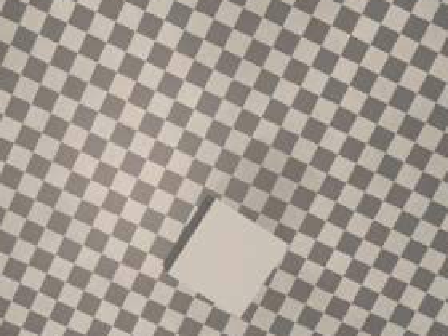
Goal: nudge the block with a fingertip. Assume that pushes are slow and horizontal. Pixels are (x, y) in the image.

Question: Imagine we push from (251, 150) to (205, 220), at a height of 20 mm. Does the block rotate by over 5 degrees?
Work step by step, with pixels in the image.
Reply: In the image, it goes mostly down.
The center of mass is at (222, 255). Projected to the push's height, it's at (226, 257).
The push's line passes left of the center of mass.
Pushing down, left of the center of mass, turns it counterclockwise.
Answer: Yes
